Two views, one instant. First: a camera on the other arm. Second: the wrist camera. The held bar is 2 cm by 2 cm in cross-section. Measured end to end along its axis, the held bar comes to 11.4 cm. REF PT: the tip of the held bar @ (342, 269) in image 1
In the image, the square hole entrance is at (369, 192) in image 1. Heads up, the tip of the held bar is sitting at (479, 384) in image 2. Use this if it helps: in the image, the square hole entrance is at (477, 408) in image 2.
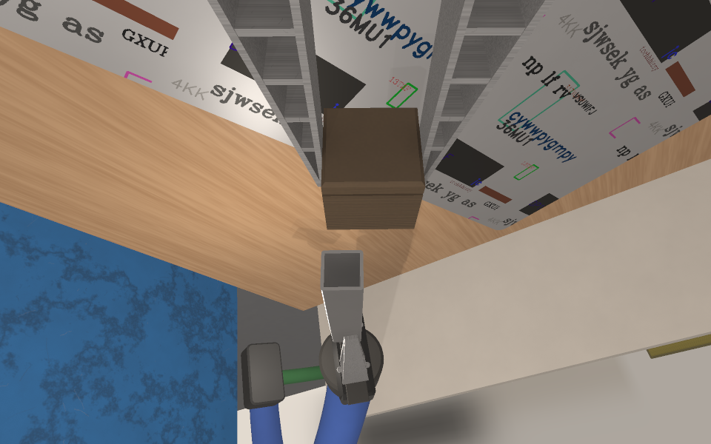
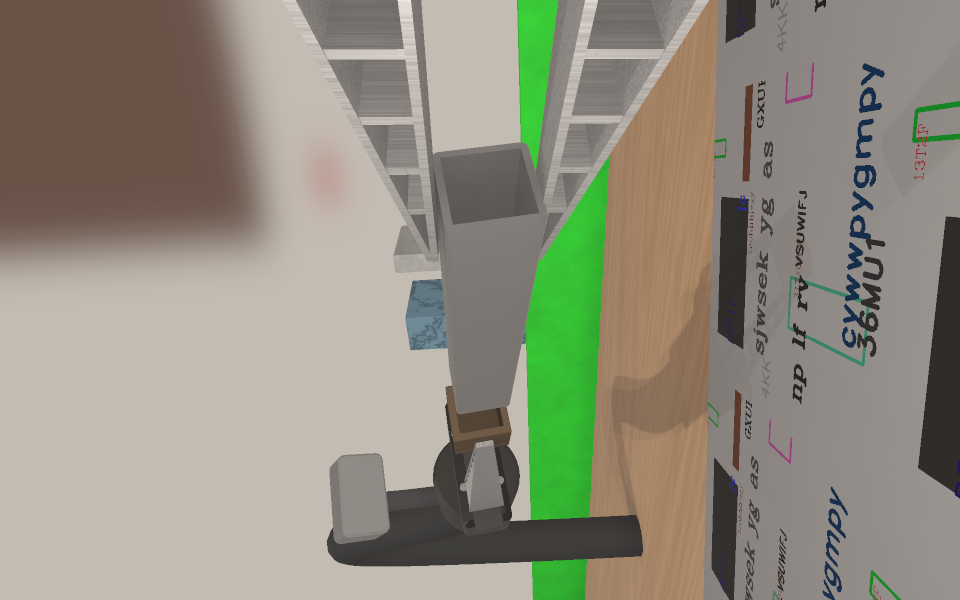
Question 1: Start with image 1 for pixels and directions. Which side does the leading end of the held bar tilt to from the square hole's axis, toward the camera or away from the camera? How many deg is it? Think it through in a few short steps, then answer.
Leading end at (342, 269)
50 mm back along its center line: (344, 301)
If it were straight, that would be at (344, 301)
The difference has a component of 0.1 px away from the camera
At about 1.69 px/mm, that's 0.1 / 1.69 = 0.1 mm
Its tail end leans asin(0.1 / 50) = 0° that way
So: 0°
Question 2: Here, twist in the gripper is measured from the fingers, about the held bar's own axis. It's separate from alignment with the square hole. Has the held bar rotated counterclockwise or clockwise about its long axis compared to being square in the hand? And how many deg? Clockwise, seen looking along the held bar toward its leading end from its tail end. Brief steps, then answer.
Across its leading end, its midline runs from (320, 269) to (363, 269)
Square in the fingers, that would run from (320, 272) to (363, 266)
So it's rolled about 9° counterclockwise
So: counterclockwise, 9°
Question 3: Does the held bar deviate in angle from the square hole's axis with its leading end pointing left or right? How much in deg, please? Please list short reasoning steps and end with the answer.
Leading end at (342, 269)
50 mm back along its center line: (344, 301)
If it were straight, that would be at (344, 301)
The difference has a component of 0.2 px left
At about 1.74 px/mm, that's 0.2 / 1.74 = 0.1 mm
Its tail end leans asin(0.1 / 50) = 0° that way
So: 0°
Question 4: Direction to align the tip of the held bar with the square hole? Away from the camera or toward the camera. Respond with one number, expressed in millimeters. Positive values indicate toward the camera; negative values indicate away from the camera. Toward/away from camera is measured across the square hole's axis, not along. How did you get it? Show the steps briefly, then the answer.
Image 1: leading end at (342, 269), square hole at (369, 192)
Image 2: leading end at (479, 384), square hole at (477, 408)
Let g be the gap along the axis, d the offset away from image 1's camera, and s the offset to the right in image 1
s ≈ -11.3 mm
In image 1 it looks 36.6 mm out along the axis: 0.52 g - 0.85 d - 0.07 s = 36.6
In image 2 it looks 0.1 mm across the axis (right is positive): 0.98 d - 0.2 s = 0.1
Solving: g = 65.3 mm, d = -2.2 mm
So: -2.2
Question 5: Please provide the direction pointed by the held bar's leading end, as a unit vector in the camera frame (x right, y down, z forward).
[0.01, -0.46, -0.89]
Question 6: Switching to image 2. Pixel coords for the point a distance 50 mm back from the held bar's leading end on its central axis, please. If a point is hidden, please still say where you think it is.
(481, 326)
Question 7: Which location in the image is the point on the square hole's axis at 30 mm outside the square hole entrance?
(478, 387)
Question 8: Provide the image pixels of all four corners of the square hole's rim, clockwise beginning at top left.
(452, 391), (495, 384), (503, 425), (459, 433)
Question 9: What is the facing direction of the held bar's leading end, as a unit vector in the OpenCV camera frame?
[-0.03, 0.48, 0.88]
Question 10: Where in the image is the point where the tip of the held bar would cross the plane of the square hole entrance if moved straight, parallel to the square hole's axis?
(477, 432)
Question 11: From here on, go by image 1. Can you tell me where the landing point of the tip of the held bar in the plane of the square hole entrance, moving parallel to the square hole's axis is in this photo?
(335, 199)
